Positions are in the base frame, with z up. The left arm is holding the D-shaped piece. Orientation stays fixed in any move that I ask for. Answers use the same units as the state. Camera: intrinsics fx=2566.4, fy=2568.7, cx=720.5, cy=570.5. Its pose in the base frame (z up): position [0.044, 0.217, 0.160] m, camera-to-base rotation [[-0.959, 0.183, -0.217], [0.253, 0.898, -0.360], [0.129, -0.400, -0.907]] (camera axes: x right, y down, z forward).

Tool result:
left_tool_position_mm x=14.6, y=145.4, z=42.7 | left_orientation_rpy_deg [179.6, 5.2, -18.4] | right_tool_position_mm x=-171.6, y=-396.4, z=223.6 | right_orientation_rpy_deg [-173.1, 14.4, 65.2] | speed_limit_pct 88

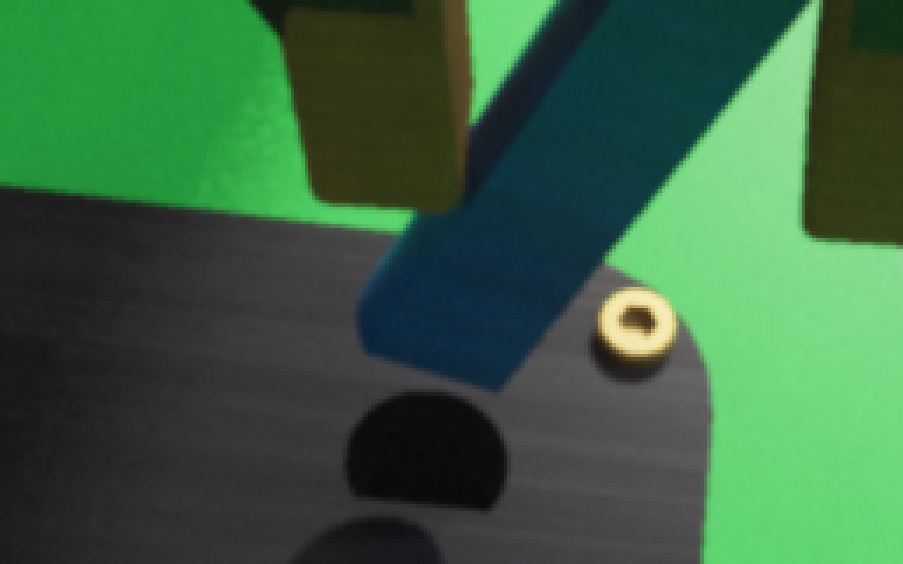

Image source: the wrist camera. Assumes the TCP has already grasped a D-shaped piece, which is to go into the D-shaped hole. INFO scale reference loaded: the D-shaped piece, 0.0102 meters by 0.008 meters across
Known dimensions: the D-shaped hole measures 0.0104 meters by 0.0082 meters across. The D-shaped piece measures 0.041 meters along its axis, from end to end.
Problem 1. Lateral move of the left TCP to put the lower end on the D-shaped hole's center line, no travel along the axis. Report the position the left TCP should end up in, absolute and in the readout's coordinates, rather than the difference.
x=15.3, y=147.7, z=42.7
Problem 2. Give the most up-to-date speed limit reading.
88%
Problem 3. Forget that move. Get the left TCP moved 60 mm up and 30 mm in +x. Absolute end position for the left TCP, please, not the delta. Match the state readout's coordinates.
x=44.6, y=145.4, z=102.7
